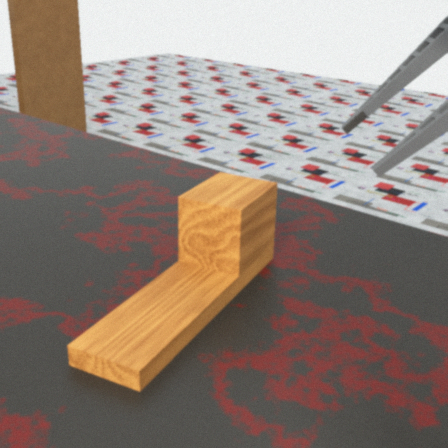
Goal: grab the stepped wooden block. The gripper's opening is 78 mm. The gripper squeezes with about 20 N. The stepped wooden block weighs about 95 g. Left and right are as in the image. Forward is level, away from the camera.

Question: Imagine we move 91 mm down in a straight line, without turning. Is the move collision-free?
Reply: No
